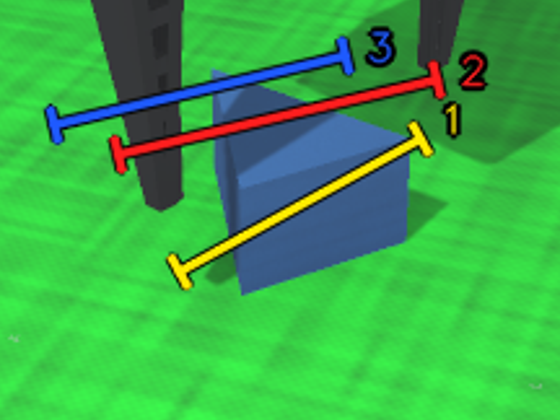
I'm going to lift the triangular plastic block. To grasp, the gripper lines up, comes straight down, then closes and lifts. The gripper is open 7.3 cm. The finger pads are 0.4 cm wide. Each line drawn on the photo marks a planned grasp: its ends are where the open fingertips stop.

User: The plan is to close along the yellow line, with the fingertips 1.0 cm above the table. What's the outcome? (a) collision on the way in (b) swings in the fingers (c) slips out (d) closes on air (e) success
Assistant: e
